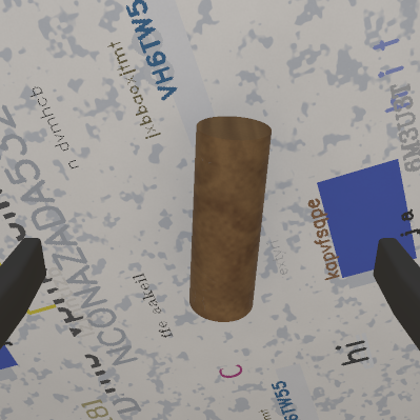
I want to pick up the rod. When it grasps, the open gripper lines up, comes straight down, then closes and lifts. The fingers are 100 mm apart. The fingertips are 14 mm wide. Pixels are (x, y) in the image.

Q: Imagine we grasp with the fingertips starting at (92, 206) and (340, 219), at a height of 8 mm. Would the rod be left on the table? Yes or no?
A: No
